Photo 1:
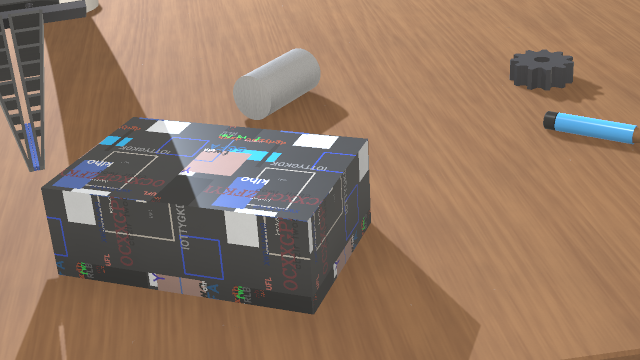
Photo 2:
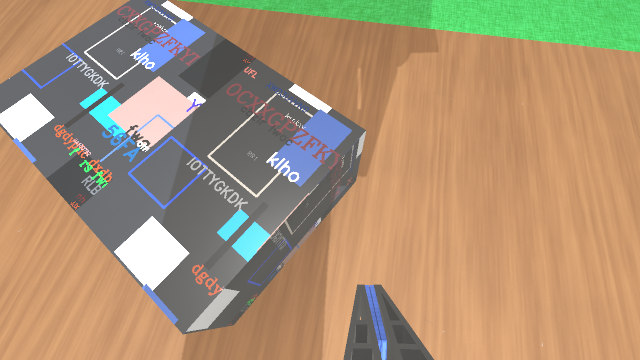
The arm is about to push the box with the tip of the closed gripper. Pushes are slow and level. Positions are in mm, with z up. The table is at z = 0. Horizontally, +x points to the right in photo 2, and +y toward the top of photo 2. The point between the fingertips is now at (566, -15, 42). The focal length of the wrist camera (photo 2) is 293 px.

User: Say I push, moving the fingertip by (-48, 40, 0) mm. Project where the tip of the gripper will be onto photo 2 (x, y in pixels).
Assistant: (265, 207)

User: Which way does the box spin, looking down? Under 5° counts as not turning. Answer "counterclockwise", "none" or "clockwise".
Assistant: none

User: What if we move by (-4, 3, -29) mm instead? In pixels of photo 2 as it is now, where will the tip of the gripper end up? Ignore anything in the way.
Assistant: (353, 290)
